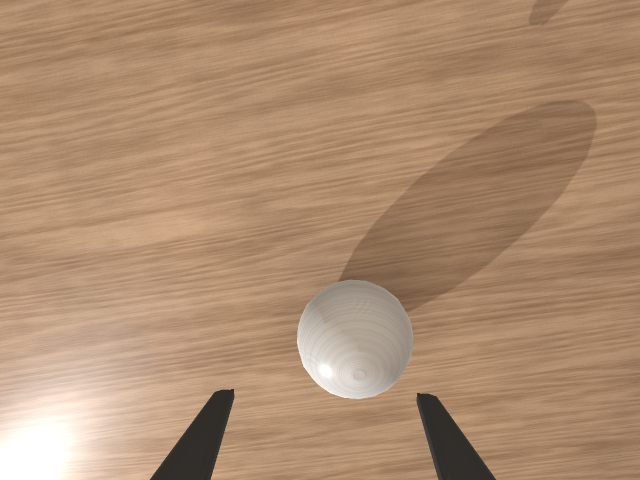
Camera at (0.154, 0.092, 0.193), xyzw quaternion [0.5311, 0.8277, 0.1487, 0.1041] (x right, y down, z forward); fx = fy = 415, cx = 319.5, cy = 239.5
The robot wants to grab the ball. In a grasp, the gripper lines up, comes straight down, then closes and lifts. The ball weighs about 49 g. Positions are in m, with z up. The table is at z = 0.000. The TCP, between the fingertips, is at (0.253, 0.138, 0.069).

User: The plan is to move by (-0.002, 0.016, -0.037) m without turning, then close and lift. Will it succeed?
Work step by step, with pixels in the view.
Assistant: Open fingertips: (285, 346) and (433, 349)
Their height above the table: 0.033 m
Way in: clear.
The fingers overlap it by 0.021 m from their tips.
Width at the pads: 0.051 m
Once gripped, the pads press on it about 10° from head-on.
Weight: about 49 g
Center of mass: (354, 337), 0.002 m horizontally from the middle of where it's gripped
The pads can hold that.
Answer: Yes
